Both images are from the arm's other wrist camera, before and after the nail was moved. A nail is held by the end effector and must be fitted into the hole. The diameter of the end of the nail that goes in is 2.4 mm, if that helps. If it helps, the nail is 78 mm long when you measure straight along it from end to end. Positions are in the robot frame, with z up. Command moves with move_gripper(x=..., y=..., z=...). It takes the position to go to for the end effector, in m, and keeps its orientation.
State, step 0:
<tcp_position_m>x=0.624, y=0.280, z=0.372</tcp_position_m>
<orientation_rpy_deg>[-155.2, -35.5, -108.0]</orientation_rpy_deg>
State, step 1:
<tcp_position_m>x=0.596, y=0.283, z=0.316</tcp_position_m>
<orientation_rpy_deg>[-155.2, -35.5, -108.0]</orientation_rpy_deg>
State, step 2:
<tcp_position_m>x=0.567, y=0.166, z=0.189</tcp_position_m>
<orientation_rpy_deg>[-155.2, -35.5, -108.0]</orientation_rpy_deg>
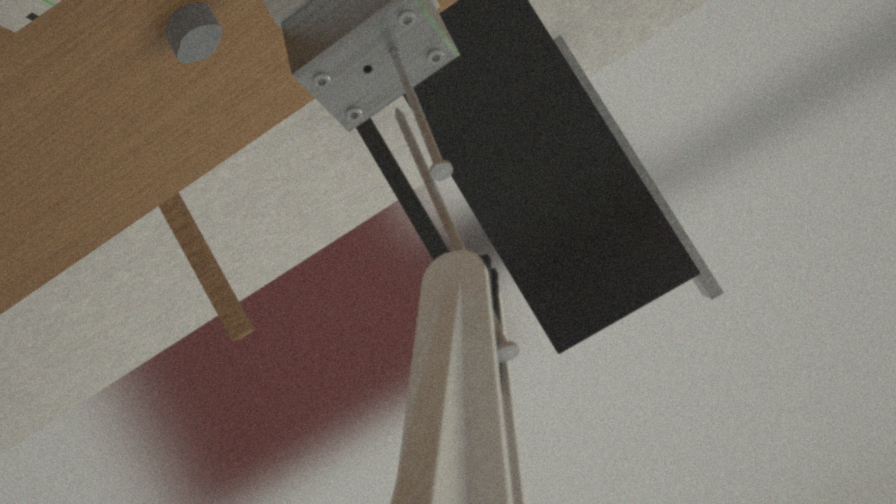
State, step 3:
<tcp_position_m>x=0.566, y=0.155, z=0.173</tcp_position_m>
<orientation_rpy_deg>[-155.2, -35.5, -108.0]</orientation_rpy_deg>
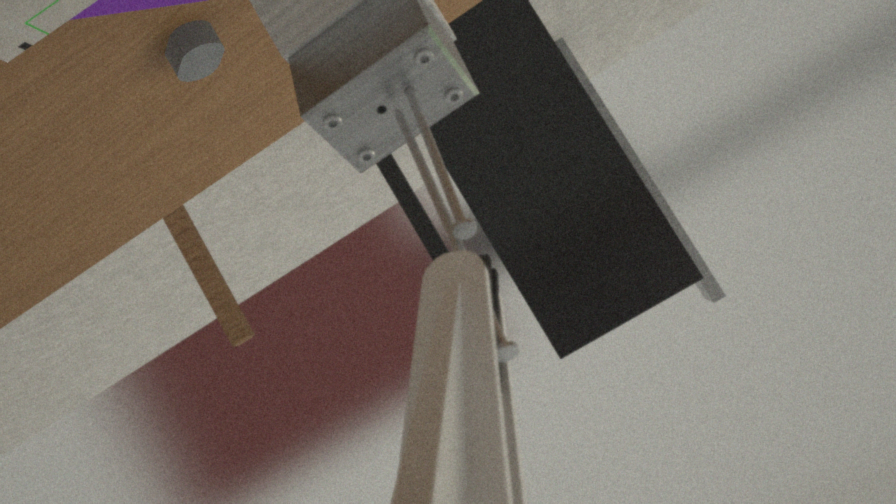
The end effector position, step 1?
x=0.596, y=0.283, z=0.316
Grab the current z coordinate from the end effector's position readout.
0.173 m
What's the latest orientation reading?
[-155.2, -35.5, -108.0]
